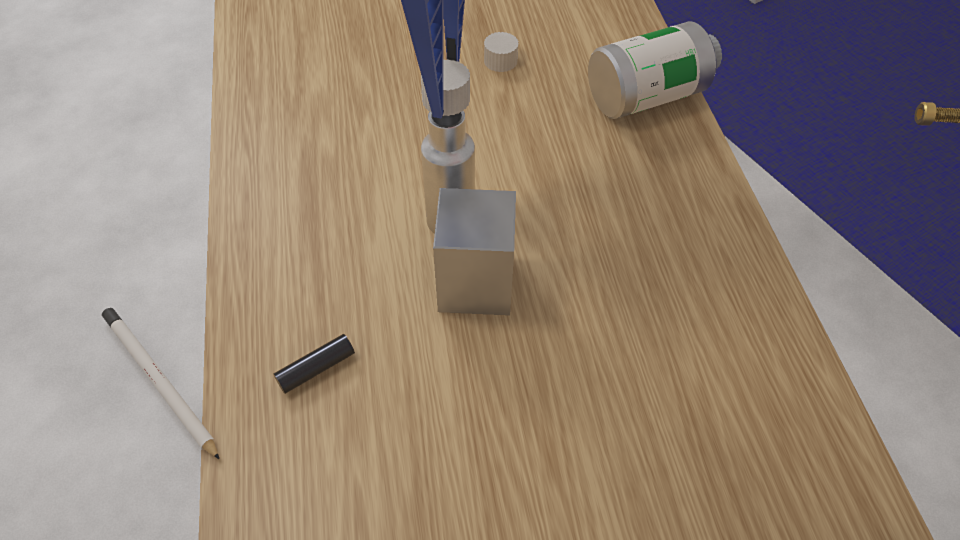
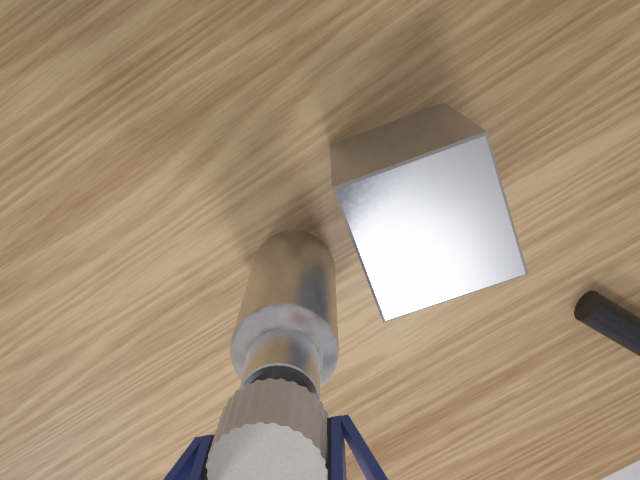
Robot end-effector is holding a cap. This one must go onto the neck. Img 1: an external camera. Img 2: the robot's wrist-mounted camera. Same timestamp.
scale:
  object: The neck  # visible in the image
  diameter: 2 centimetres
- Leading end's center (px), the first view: (446, 100)
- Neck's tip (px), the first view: (446, 115)
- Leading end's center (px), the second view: (275, 426)
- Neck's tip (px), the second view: (278, 400)
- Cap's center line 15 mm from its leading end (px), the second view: (267, 470)
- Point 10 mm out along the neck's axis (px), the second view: (276, 424)
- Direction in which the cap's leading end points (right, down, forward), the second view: [0.04, -0.33, 0.94]
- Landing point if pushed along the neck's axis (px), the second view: (278, 400)
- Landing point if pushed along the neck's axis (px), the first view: (446, 115)

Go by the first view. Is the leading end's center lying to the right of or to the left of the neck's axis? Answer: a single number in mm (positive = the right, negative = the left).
0.0

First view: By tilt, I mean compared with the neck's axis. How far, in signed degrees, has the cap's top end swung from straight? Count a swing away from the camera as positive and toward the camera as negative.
+2°

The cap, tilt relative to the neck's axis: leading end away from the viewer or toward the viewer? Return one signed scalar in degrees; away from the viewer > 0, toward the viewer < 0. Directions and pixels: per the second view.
0

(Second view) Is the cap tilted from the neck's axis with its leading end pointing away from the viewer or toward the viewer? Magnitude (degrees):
0°
